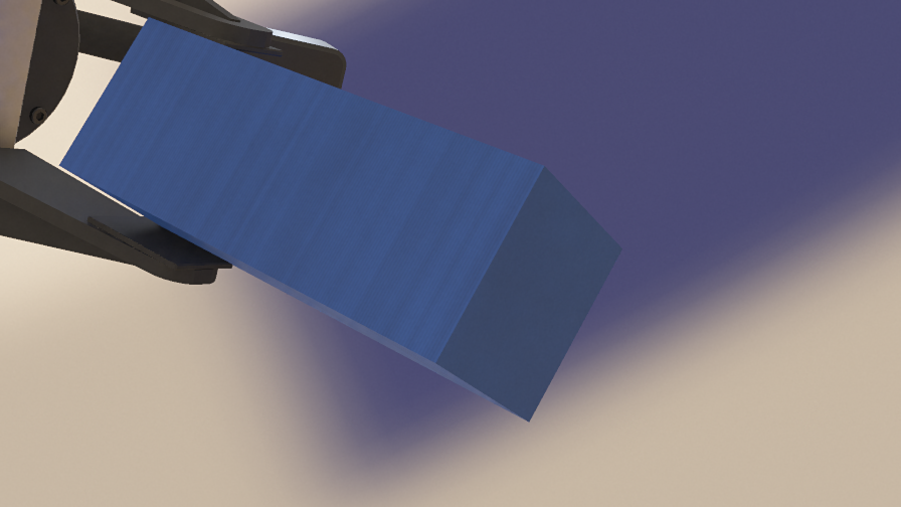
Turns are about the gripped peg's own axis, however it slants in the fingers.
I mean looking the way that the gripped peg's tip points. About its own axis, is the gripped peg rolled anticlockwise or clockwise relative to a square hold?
anticlockwise
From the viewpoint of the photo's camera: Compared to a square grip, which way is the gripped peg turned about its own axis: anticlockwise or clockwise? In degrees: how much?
24° clockwise
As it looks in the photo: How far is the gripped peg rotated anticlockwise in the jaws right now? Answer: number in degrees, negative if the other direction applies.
-24
